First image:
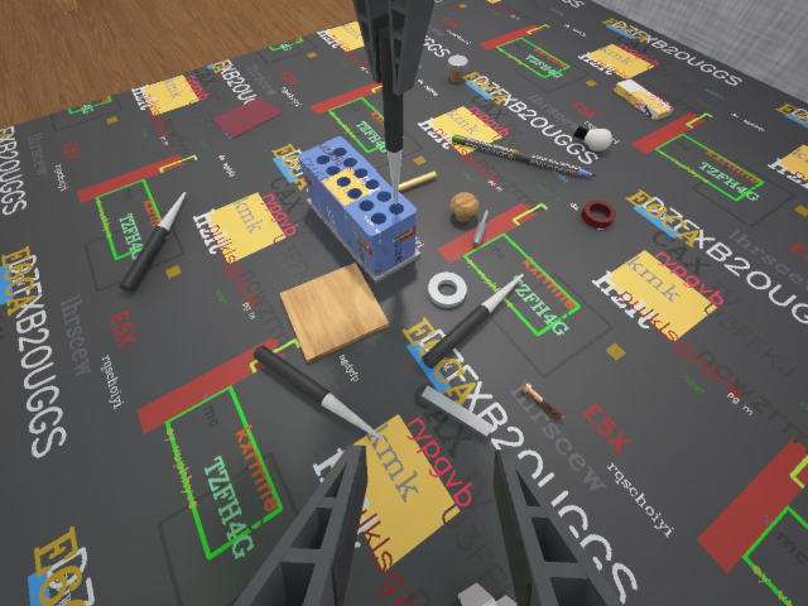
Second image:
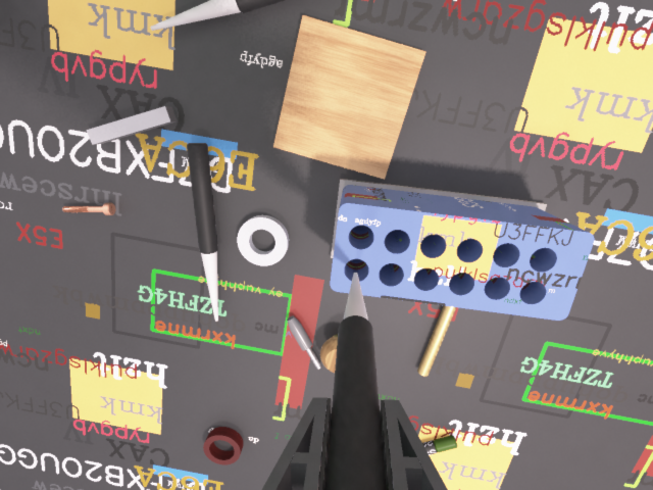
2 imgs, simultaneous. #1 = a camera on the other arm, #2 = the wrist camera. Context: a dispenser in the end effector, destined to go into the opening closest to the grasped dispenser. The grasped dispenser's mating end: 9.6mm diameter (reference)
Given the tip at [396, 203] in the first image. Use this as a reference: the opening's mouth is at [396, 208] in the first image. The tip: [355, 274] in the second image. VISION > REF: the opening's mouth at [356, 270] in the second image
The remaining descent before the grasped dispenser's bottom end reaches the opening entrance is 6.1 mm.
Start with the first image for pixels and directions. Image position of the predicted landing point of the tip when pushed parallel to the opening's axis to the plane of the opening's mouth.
[396, 209]

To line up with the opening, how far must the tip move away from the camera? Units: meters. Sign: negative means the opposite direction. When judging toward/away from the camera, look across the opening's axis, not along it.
+0.0008

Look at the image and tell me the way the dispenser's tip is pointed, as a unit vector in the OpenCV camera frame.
[0.01, 0.51, 0.86]

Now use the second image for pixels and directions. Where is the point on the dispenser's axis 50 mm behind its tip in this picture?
[355, 333]

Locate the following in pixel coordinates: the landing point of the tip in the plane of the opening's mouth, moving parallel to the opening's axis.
[355, 269]

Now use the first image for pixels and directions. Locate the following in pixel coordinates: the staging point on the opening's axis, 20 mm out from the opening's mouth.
[395, 188]

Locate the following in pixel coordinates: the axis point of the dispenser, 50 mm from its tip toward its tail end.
[394, 143]

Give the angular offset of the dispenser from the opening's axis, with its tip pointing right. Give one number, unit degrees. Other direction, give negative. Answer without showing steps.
0

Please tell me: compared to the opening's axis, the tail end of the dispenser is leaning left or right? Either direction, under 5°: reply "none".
none

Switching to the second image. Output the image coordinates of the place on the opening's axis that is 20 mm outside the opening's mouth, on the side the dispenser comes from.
[356, 288]

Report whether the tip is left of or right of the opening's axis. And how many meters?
Left, 0.0004 m
